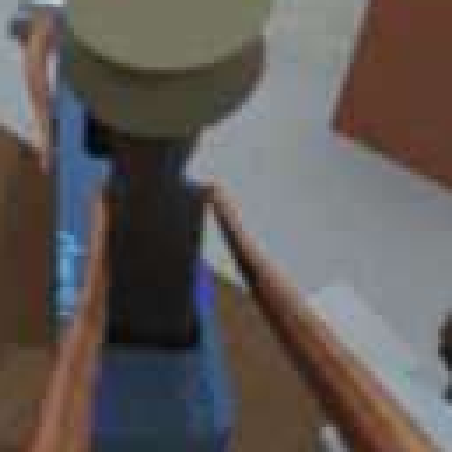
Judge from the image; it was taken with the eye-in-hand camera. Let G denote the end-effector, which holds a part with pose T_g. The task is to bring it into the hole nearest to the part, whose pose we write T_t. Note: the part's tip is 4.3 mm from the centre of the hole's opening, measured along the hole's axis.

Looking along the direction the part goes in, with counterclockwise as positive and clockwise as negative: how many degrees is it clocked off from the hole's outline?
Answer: -16°
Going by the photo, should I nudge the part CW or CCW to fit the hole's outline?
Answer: Nudge it 16° CCW.
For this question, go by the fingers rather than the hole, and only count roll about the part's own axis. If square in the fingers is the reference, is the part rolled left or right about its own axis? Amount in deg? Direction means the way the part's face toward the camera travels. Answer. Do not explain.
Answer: left, 16°
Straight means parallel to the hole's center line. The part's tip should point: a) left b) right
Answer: a
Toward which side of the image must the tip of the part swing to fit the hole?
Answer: Left
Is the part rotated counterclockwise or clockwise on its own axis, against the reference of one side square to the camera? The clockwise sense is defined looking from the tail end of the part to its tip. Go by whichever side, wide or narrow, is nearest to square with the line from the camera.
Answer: clockwise
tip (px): [145, 293]
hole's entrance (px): [143, 301]
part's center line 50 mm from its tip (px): [160, 109]
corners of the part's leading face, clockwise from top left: [110, 249], [197, 267], [186, 343], [89, 321]
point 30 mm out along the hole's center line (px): [158, 201]
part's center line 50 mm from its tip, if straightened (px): [174, 112]
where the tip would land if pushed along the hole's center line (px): [143, 306]
